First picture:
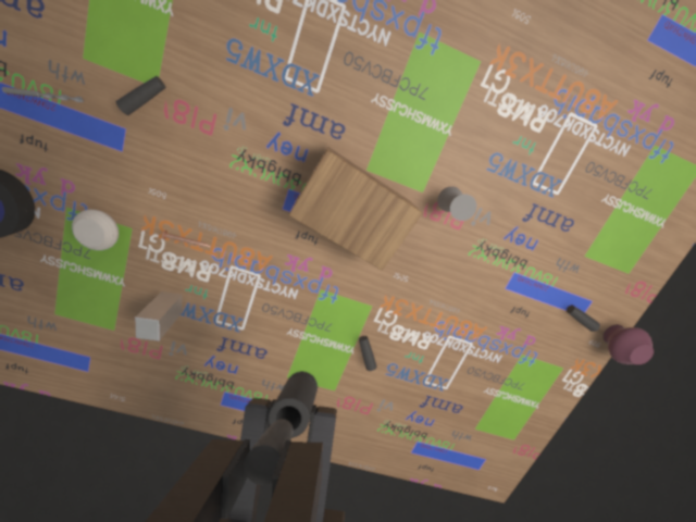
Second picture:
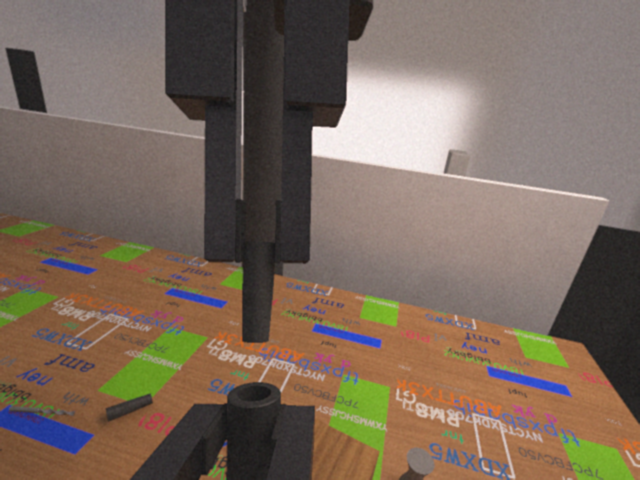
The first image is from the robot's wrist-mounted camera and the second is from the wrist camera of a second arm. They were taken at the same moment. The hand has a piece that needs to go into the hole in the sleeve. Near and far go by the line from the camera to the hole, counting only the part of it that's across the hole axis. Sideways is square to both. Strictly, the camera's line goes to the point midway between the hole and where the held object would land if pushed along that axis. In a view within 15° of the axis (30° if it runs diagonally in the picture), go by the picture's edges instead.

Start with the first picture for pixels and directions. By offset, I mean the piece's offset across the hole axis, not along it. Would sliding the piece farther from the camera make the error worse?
No
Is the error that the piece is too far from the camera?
No
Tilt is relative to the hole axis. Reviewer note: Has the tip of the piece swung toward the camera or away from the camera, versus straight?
The tip has swung 8° away from the camera.
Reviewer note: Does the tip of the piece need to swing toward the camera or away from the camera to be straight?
The tip needs to swing 8° toward the camera.
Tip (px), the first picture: [281, 431]
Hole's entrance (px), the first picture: [288, 418]
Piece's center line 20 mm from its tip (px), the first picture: [272, 447]
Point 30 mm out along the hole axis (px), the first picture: [275, 449]
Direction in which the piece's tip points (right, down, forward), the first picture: [-0.04, 0.13, 0.99]
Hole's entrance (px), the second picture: [254, 393]
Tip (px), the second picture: [255, 340]
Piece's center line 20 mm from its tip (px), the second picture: [258, 285]
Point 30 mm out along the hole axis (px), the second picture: [255, 311]
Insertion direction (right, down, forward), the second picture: [-0.02, 1.00, 0.05]
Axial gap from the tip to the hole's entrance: 18.6 mm
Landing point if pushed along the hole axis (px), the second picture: [254, 390]
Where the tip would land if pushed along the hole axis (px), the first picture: [288, 413]
